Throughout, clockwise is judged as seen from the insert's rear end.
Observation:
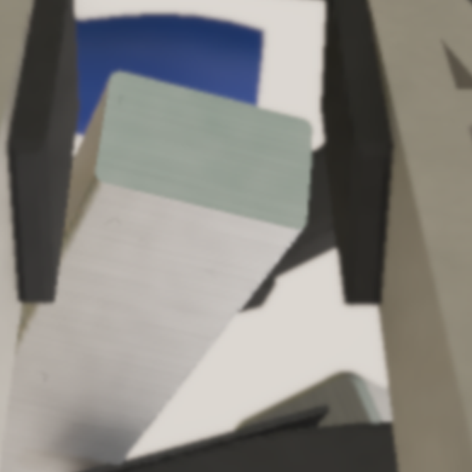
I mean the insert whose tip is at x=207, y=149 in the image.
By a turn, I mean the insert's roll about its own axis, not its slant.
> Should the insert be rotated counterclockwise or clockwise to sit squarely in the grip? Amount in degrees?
27° clockwise
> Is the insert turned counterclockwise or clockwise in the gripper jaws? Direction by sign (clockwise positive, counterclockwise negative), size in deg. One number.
-27
